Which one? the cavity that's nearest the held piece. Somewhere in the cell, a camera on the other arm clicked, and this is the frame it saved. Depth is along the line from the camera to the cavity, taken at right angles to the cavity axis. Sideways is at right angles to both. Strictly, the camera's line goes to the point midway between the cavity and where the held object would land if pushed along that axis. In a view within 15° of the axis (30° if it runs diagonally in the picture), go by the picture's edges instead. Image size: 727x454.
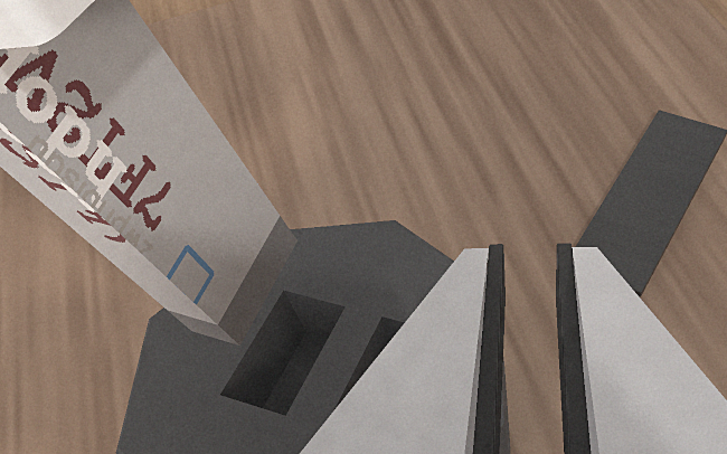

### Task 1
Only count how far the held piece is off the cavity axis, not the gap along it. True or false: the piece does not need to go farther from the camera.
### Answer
False
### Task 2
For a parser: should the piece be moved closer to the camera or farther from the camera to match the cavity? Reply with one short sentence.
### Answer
It should be moved farther from the camera.
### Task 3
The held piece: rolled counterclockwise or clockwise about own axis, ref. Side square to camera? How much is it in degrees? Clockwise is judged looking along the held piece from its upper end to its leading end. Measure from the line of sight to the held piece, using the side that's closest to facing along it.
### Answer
27° counterclockwise
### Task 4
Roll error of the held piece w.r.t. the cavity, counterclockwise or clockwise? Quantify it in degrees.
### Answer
1° clockwise
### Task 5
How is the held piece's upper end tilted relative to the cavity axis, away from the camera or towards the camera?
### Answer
towards
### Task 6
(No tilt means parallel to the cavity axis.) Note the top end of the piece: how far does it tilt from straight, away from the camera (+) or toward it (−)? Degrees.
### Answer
-2°
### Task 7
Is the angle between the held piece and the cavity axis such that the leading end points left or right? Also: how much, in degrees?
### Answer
7° right
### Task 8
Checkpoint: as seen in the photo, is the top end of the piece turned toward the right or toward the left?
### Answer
left
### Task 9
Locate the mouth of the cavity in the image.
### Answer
(284, 349)
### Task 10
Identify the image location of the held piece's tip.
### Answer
(248, 287)
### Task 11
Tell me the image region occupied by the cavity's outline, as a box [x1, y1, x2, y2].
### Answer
[219, 290, 345, 415]
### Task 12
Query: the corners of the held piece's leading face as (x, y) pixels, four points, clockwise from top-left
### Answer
(255, 237), (292, 247), (240, 341), (202, 330)
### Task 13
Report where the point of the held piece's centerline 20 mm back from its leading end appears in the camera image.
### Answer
(177, 209)
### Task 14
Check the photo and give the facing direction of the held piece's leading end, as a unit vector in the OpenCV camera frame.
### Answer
[0.16, 0.45, 0.88]
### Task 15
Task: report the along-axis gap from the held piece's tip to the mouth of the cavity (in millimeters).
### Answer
20
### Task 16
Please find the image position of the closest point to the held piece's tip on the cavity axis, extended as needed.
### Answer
(244, 283)
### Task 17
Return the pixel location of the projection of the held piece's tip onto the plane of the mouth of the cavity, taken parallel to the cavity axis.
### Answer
(288, 353)
